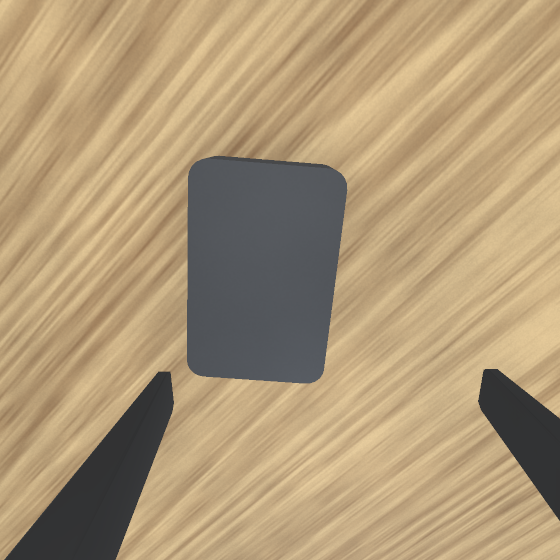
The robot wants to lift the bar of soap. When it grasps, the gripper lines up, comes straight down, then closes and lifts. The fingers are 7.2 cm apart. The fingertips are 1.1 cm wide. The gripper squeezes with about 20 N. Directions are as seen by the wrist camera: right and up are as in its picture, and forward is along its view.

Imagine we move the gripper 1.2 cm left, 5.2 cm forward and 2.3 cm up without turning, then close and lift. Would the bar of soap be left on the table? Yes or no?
No
